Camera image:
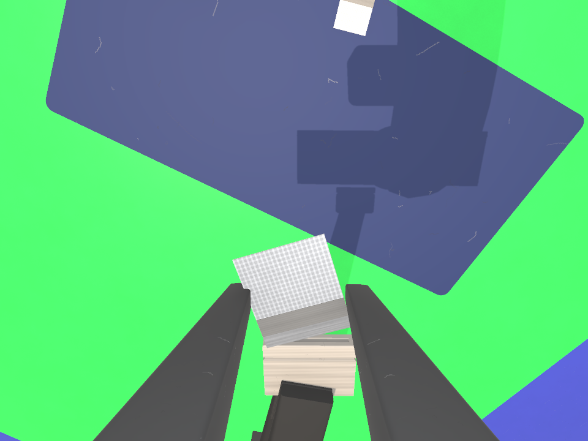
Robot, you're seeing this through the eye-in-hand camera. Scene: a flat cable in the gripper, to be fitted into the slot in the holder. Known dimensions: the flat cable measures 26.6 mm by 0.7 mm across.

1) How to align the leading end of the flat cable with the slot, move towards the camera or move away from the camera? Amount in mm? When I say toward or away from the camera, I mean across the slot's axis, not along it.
15.1 mm away
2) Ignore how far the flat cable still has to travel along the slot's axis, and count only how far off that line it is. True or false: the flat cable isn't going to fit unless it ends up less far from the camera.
False
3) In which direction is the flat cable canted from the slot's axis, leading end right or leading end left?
Right
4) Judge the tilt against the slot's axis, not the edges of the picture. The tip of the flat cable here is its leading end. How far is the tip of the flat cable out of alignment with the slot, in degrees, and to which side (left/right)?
17 degrees, right
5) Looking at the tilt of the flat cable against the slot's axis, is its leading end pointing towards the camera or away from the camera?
Towards
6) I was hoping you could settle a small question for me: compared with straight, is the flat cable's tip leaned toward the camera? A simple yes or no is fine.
Yes
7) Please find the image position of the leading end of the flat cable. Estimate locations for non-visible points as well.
(309, 336)
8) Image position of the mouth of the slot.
(309, 339)
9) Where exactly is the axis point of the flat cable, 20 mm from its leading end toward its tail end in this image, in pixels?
(288, 278)
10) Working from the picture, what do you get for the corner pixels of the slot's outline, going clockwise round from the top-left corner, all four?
(270, 338), (348, 338), (348, 341), (270, 340)
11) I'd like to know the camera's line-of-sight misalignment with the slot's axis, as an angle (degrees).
50
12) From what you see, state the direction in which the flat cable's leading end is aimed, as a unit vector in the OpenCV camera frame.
[0.30, 0.91, 0.28]
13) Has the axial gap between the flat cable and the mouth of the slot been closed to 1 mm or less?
No
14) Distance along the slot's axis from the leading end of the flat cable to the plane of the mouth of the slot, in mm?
13.7 mm
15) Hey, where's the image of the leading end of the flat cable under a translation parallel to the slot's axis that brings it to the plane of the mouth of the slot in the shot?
(308, 372)
